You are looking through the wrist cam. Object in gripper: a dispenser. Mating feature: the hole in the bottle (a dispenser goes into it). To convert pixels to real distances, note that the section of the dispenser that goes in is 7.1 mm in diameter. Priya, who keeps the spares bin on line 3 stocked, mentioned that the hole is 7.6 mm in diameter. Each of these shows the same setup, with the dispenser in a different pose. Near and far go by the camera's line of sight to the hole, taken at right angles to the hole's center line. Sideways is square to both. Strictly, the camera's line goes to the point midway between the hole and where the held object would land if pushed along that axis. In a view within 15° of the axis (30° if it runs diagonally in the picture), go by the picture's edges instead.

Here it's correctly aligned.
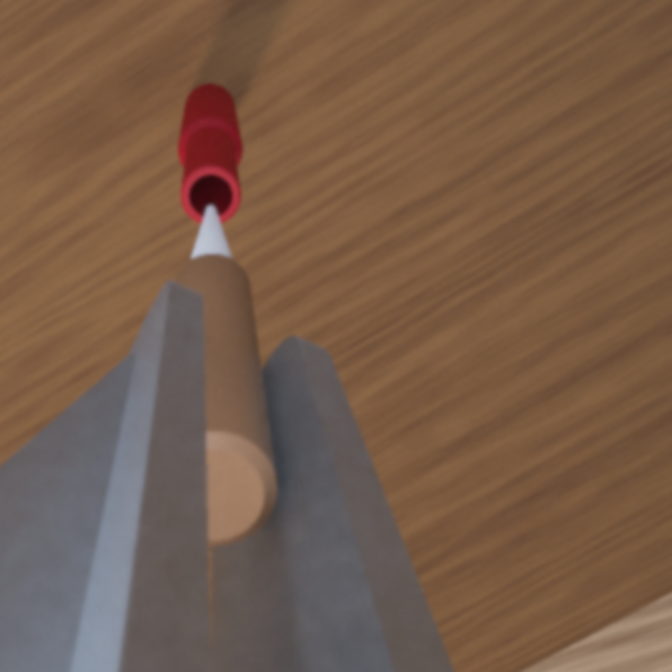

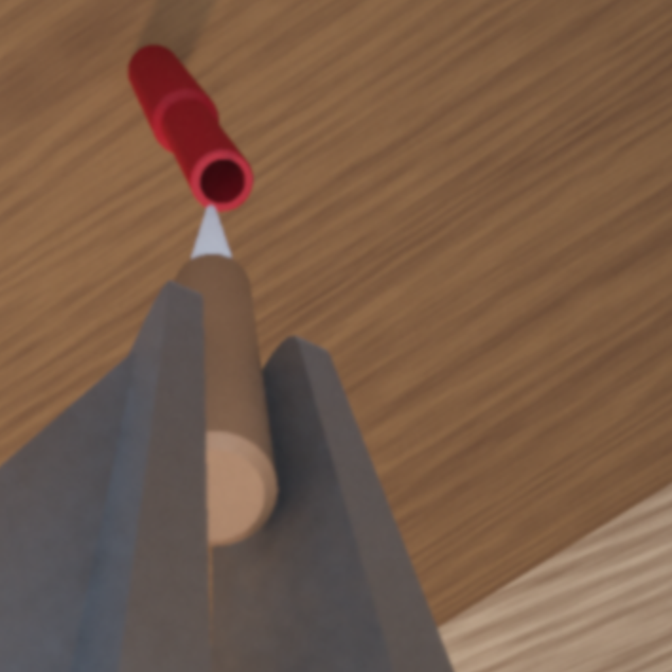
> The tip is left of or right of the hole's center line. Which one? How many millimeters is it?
left, 3.9 mm
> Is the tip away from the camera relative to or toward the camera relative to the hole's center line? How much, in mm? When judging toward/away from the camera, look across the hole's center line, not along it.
away, 2.5 mm
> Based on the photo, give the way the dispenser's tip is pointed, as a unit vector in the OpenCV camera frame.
[0.00, -0.27, 0.96]

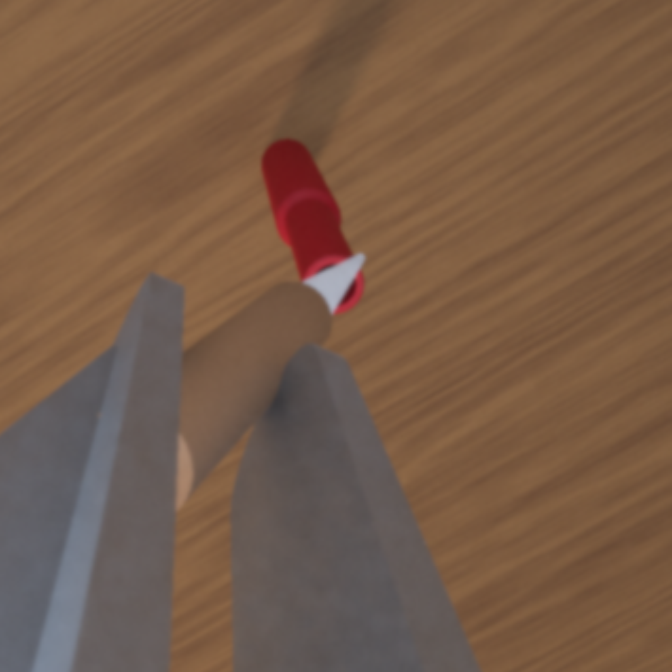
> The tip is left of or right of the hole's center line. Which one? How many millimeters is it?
right, 5.8 mm
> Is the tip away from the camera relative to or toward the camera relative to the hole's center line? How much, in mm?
toward, 5.1 mm
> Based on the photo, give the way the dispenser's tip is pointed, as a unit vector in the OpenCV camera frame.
[0.30, -0.17, 0.94]

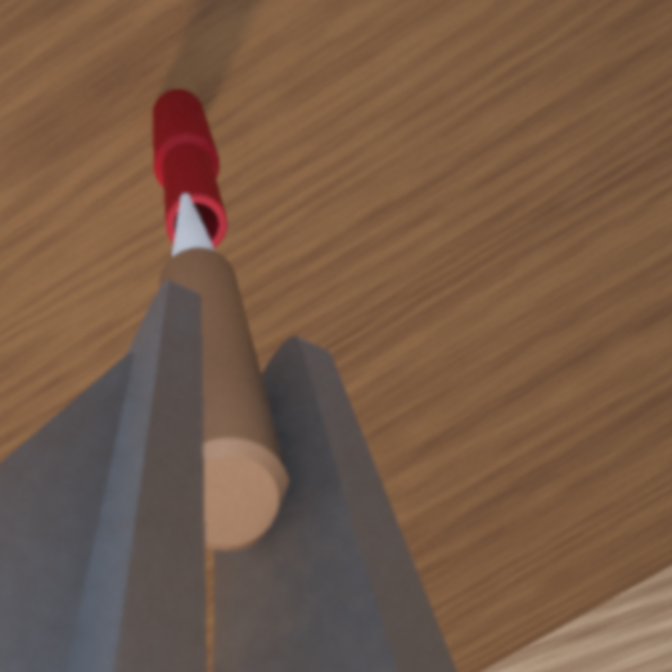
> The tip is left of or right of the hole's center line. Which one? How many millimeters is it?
left, 2.0 mm
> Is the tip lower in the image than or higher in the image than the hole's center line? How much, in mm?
higher, 5.8 mm
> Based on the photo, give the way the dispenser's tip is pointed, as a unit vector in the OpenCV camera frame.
[-0.05, -0.29, 0.96]
